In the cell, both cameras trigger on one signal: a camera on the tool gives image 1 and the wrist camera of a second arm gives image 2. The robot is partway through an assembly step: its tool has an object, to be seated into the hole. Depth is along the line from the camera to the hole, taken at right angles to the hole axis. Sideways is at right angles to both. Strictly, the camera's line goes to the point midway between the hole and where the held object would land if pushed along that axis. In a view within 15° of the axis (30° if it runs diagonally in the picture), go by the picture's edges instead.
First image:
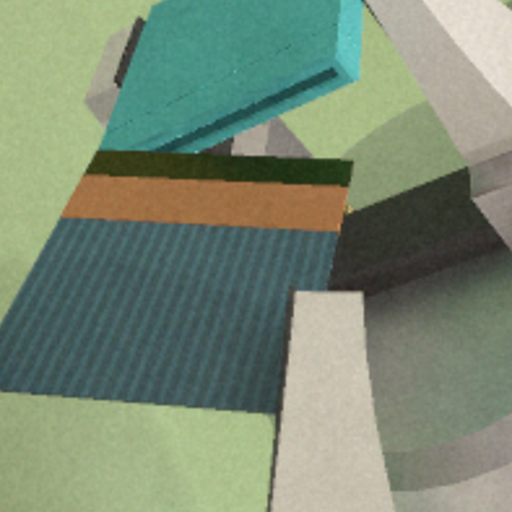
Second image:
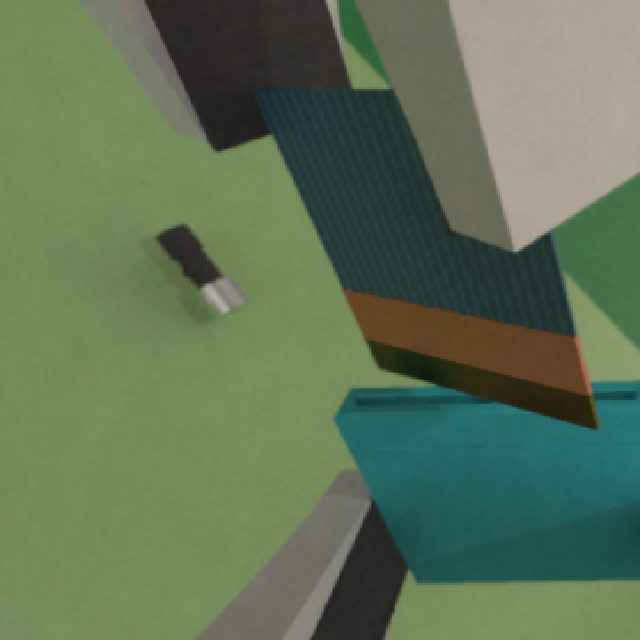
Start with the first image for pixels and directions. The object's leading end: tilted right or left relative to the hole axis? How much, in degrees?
Right, 7°
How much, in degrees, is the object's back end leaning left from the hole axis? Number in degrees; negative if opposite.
7
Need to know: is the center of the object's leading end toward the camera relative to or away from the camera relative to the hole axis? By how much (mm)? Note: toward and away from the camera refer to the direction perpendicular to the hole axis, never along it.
Away, 2 mm
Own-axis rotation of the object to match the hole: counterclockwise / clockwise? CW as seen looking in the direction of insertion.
Counterclockwise
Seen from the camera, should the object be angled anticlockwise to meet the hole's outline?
Yes
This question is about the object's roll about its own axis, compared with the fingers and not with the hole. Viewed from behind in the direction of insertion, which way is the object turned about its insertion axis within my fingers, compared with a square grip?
Anticlockwise
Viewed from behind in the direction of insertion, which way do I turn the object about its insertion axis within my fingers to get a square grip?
Clockwise
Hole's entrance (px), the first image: (220, 125)
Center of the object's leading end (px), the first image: (223, 156)
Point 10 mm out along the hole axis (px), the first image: (204, 194)
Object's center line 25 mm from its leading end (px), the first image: (144, 356)
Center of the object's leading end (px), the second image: (478, 395)
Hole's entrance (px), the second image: (495, 396)
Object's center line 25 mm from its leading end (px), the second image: (387, 145)
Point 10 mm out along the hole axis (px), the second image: (474, 319)
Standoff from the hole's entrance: 2 mm
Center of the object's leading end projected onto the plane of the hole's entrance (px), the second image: (483, 411)
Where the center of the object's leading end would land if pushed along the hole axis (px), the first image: (226, 141)
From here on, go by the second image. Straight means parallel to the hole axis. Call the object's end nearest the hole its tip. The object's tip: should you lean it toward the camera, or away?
away
